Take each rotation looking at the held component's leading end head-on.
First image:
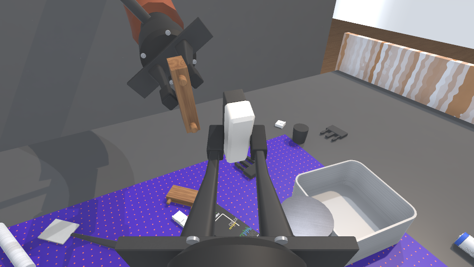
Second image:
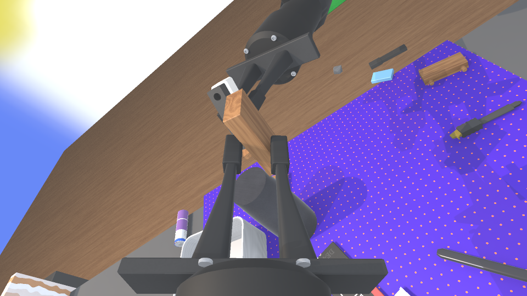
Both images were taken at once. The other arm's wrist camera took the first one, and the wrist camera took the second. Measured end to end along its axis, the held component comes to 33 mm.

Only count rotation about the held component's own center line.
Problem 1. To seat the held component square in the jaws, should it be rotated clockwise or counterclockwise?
Counterclockwise
